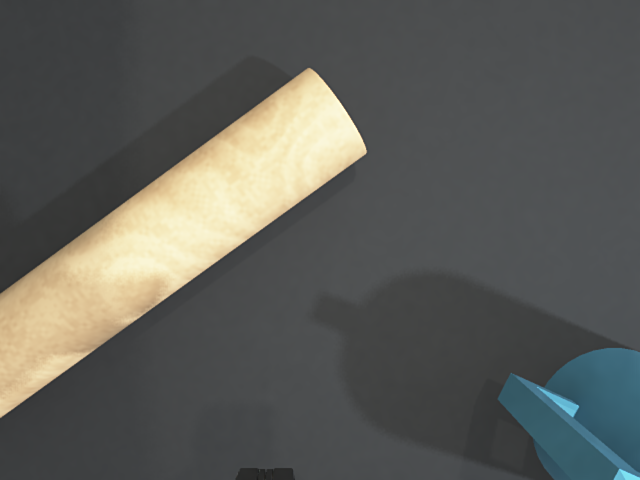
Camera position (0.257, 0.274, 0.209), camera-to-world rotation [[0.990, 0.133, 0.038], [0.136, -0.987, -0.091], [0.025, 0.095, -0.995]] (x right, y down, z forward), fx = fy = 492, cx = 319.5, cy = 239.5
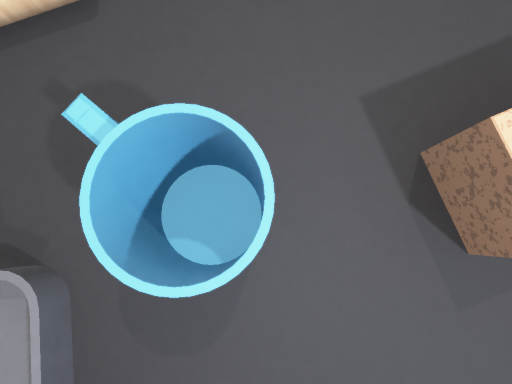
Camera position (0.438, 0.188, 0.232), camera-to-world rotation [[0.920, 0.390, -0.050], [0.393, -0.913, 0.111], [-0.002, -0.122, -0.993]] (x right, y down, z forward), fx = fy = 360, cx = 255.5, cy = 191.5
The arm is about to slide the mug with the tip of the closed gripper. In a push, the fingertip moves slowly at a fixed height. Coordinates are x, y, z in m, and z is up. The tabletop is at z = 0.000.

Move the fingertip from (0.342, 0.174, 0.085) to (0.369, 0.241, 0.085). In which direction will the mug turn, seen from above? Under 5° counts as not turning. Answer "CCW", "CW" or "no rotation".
CW

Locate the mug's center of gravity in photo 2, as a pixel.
(191, 201)
